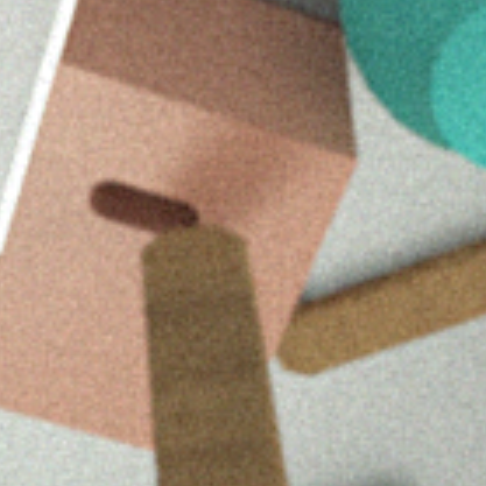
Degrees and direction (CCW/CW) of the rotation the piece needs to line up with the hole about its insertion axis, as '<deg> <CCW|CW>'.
23.2 CW

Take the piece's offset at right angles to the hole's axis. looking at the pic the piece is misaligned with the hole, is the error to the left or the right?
to the right

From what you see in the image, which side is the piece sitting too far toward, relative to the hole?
The right

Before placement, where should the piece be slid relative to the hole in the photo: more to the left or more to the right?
It should be slid more to the left.

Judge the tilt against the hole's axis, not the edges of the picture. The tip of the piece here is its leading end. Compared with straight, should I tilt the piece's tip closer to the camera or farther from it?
Farther from the camera.

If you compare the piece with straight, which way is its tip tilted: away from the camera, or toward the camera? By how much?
Toward the camera, 2.6 degrees

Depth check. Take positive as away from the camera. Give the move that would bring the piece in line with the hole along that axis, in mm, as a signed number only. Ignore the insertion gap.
-1.4

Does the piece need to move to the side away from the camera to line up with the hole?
No

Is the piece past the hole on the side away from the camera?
Yes

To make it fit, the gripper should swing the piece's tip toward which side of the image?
Right
